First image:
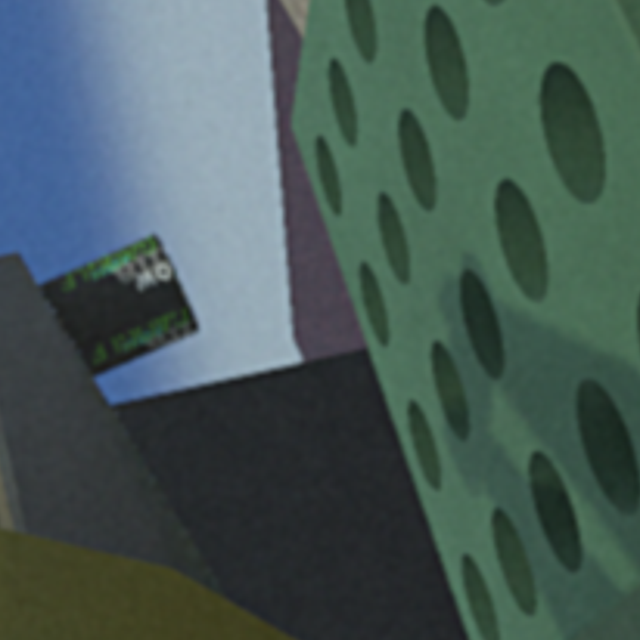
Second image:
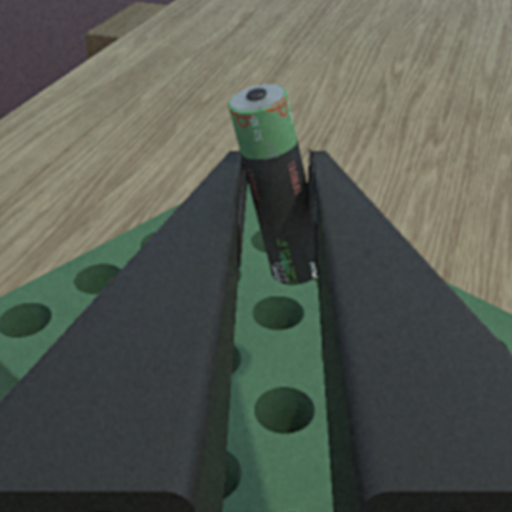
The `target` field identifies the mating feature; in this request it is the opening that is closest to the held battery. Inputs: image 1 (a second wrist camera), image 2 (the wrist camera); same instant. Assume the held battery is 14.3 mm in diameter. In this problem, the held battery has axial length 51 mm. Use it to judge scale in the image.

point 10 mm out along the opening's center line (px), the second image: (284, 381)
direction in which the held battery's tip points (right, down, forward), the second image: [0.21, 0.90, 0.38]
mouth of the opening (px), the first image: (520, 240)
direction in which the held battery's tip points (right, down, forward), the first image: [0.91, -0.41, -0.04]
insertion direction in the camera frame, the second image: [0.00, 0.93, 0.37]
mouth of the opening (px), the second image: (284, 409)
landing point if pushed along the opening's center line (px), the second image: (296, 401)
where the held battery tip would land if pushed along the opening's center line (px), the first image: (508, 208)
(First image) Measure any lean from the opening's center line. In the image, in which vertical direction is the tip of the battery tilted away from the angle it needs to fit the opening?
Up
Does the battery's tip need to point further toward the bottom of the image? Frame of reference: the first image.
Yes
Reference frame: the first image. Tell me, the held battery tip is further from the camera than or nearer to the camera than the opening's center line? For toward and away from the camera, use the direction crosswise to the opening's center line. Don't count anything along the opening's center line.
further
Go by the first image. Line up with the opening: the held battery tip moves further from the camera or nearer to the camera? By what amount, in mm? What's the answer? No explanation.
1.2 mm nearer
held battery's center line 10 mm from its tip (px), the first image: (109, 311)
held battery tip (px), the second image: (298, 268)
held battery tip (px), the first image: (179, 281)
